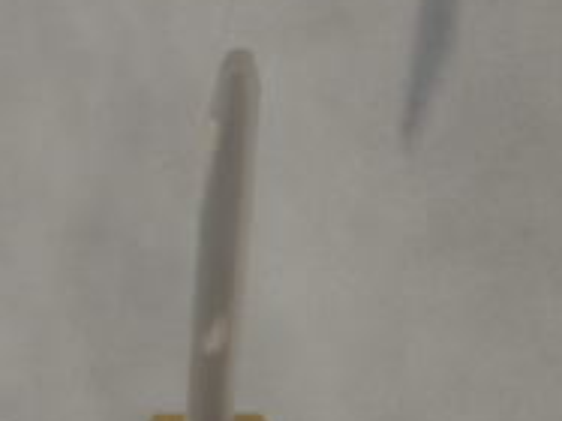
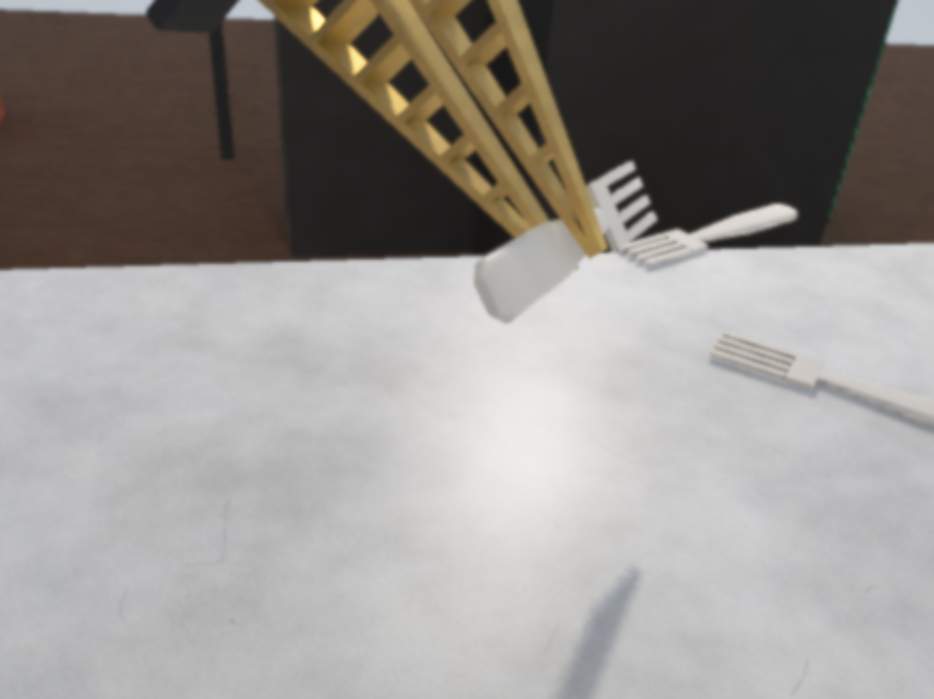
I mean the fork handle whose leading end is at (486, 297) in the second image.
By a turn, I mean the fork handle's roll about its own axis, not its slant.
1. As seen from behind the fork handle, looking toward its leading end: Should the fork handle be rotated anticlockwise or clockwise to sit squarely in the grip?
clockwise

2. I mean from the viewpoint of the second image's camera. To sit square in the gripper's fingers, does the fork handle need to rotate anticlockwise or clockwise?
anticlockwise
